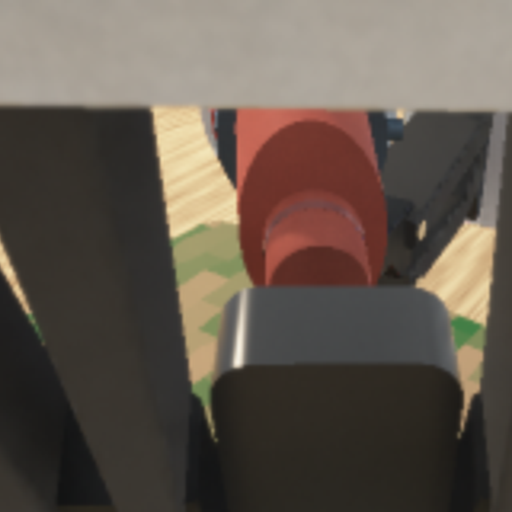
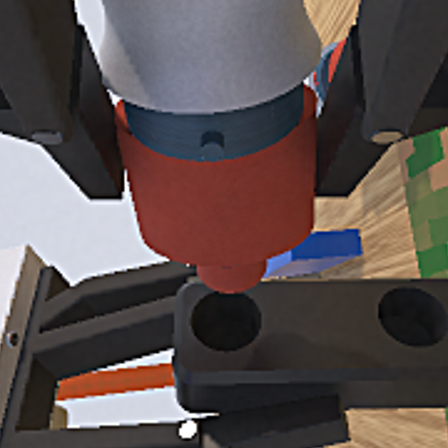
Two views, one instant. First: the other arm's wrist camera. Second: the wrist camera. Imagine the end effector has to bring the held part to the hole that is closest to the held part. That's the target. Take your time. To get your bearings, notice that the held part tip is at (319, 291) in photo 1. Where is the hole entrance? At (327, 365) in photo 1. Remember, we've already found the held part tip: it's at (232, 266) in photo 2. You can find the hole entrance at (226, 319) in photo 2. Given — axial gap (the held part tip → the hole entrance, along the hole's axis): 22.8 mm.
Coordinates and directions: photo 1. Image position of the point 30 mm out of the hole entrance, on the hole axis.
(326, 261)
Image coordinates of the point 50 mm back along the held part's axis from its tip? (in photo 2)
(214, 103)
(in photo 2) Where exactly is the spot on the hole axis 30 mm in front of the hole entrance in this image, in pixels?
(226, 252)
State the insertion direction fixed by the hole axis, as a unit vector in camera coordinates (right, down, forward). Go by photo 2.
[-0.03, 0.71, 0.70]
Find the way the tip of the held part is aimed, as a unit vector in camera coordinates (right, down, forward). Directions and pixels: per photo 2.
[0.05, 0.76, 0.65]
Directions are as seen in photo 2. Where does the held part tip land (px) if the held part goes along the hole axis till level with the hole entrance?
(231, 315)
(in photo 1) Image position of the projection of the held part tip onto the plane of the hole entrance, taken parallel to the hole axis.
(319, 373)
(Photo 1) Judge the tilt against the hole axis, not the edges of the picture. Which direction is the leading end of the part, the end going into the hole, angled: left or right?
right
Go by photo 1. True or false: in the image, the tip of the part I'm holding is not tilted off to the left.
True
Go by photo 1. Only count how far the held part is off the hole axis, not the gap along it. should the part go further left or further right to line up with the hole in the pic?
further right
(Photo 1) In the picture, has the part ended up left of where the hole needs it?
Yes
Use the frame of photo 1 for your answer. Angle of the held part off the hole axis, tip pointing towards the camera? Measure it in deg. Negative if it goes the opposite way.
-4
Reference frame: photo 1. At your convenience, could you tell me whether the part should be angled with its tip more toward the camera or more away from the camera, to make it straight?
Toward
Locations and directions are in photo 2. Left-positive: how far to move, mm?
1.4 mm
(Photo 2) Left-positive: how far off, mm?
-1.4 mm
